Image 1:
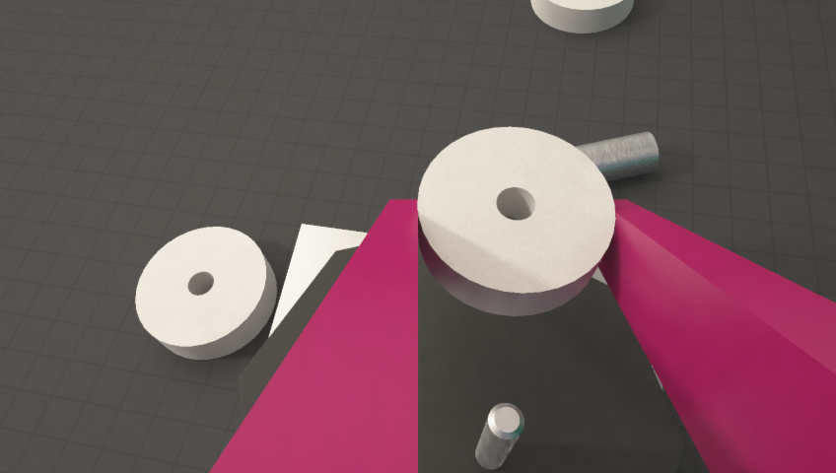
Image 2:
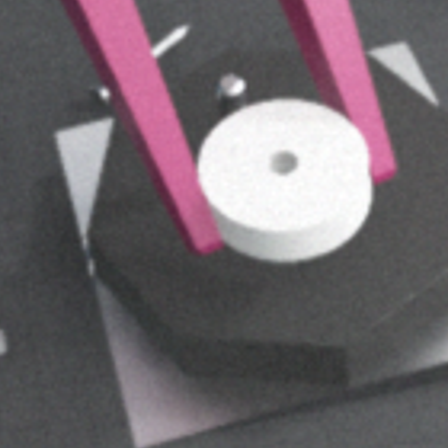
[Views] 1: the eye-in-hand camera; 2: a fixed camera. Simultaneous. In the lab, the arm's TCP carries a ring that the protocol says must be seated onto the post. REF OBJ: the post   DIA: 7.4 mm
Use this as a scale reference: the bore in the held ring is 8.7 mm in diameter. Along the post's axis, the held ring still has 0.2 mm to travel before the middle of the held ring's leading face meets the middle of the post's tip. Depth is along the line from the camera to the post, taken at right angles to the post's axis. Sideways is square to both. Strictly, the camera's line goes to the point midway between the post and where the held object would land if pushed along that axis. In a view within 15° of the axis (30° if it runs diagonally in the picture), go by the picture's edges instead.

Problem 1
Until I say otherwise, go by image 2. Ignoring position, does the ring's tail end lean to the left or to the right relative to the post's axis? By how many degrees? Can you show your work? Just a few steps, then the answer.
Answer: Leading end at (286, 194)
10 mm back along its center line: (283, 168)
If it were straight, that would be at (283, 168)
The difference has a component of 0.0 px to the right
At about 3.91 px/mm, that's 0.0 / 3.91 = 0.0 mm
Its tail end leans asin(0.0 / 10) = 0° that way
Answer: 0°
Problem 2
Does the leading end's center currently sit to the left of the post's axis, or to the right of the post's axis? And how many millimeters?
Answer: 11.7 mm right
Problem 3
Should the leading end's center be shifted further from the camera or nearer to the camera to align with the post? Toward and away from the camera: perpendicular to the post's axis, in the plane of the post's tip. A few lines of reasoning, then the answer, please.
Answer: Image 2: leading end at (286, 194), post at (229, 82)
Image 1: leading end at (508, 231), post at (507, 419)
Let g be the gap along the axis, d the offset away from image 2's camera, and s the offset to the right in image 2
s ≈ 11.7 mm
In image 2 it looks -30.4 mm out along the axis: 0.7 g + 0.72 d - 0.01 s = -30.4
In image 1 it looks 38.5 mm out along the axis: 0.27 g - 0.95 d - 0.16 s = 38.5
Solving: g = 0.3 mm, d = -42.4 mm
Answer: Further
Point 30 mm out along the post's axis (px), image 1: (529, 372)
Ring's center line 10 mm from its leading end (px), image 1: (514, 209)
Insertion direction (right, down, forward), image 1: [0.00, 0.50, 0.87]
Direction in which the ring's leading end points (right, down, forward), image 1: [0.00, 0.50, 0.87]
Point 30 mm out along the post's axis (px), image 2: (219, 4)
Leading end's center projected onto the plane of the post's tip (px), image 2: (286, 194)
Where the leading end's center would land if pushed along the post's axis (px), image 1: (508, 232)
